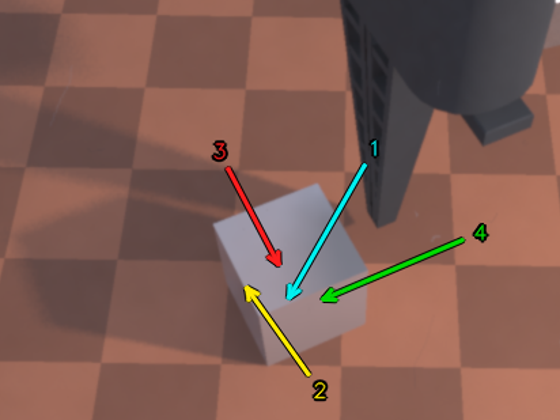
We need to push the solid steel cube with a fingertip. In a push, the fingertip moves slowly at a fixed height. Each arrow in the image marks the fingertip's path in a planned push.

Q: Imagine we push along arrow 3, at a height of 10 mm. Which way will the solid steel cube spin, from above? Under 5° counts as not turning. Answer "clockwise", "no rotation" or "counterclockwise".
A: no rotation
